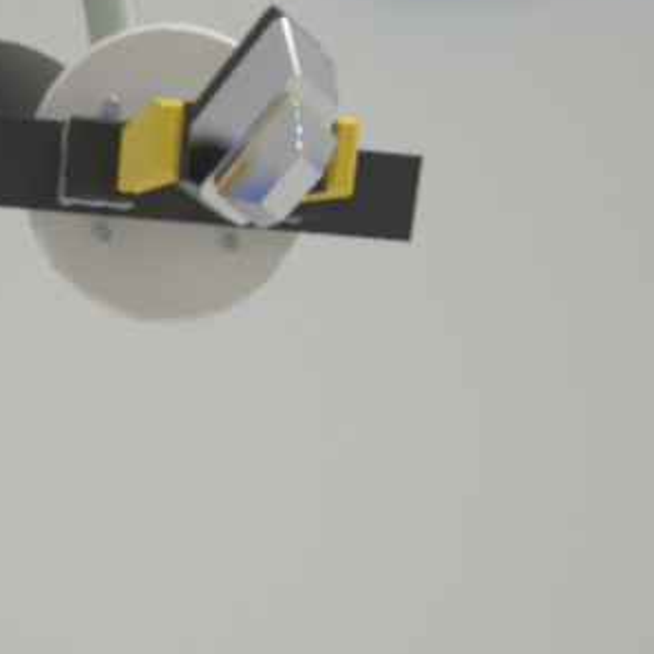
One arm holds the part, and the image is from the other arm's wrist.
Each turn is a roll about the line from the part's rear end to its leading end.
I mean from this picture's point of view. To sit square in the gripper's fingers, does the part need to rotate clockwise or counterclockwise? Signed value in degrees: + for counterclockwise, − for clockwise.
31
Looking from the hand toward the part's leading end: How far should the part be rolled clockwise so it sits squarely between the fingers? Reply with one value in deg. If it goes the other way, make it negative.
31
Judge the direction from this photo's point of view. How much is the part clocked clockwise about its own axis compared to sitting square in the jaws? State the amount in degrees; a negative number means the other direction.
31
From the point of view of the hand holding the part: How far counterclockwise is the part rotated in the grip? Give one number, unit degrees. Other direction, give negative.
31
